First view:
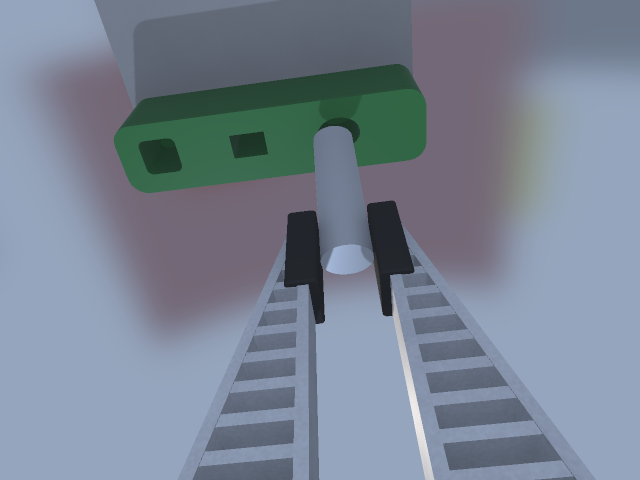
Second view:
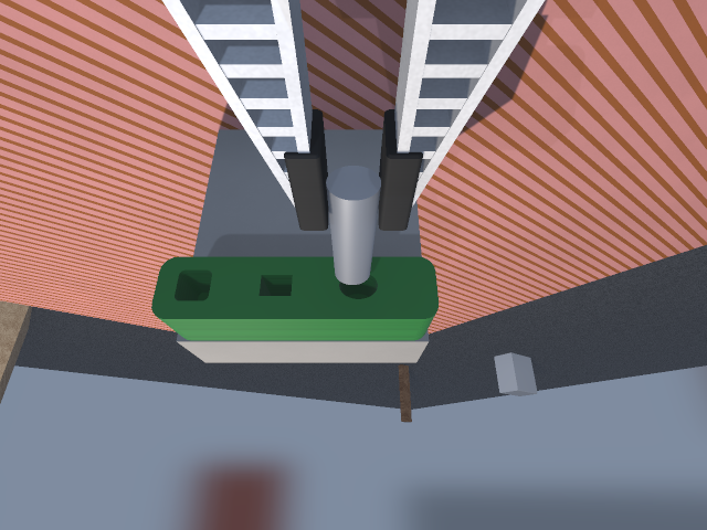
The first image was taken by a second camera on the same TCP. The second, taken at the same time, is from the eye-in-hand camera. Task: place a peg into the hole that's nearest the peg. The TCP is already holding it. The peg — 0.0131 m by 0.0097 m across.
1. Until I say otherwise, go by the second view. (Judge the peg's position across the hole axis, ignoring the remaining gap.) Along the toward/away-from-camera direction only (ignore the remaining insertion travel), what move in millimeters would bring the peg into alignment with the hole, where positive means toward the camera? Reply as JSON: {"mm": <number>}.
{"mm": 1.6}
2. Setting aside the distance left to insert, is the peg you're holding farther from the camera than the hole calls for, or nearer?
Farther
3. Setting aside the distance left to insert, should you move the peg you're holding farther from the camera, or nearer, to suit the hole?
Nearer
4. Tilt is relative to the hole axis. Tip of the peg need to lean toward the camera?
Yes
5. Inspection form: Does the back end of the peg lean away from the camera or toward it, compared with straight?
The back end leans 5° toward the camera.
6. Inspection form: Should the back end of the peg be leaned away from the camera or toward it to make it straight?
The back end should be leaned 5° away from the camera.
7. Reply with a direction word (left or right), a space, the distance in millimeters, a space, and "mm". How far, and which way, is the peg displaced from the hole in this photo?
left 2.3 mm
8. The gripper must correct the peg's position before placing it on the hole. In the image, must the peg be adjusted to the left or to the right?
To the right
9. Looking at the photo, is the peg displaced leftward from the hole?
Yes
